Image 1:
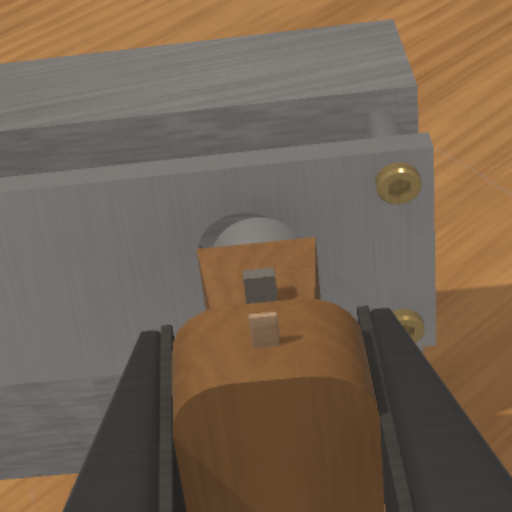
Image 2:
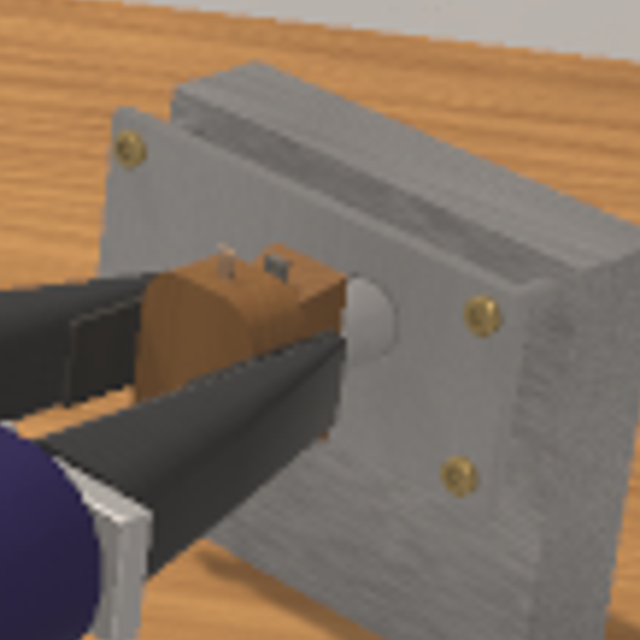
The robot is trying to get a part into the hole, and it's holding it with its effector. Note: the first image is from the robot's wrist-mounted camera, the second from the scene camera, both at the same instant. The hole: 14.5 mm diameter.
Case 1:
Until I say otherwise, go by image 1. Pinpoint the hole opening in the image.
(244, 249)
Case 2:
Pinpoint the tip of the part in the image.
(257, 252)
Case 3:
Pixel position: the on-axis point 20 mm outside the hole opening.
(252, 341)
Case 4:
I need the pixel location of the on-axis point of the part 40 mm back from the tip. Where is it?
(280, 464)
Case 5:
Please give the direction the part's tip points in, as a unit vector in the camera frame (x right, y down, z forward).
[0.00, -0.50, 0.87]
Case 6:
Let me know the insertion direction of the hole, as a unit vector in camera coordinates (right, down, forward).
[0.00, -0.50, 0.86]
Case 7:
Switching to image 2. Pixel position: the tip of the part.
(365, 318)
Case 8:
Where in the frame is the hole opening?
(366, 317)
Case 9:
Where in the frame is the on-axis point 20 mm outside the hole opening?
(285, 347)
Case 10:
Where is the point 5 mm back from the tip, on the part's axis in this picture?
(345, 325)
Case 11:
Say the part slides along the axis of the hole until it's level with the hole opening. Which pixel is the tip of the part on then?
(376, 314)
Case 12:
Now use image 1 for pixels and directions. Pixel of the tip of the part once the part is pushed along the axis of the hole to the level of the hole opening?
(256, 240)
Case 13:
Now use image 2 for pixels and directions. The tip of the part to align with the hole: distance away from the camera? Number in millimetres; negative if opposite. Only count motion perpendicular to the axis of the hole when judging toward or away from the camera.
2.6
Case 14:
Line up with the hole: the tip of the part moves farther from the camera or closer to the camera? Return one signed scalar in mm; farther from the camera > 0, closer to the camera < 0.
2.6
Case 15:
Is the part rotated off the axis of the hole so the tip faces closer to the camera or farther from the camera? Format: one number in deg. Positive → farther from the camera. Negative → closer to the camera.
0.2
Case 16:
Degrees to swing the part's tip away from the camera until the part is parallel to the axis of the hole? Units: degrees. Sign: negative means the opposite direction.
-0.2
